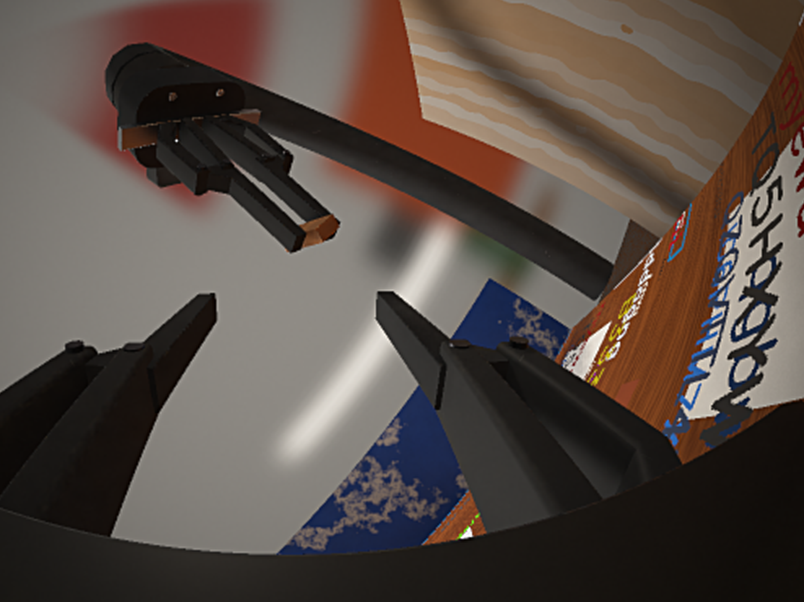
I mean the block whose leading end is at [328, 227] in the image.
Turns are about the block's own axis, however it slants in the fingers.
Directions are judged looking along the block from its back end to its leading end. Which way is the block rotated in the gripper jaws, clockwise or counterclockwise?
clockwise
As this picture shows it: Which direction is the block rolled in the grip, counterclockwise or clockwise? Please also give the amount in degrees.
16° counterclockwise
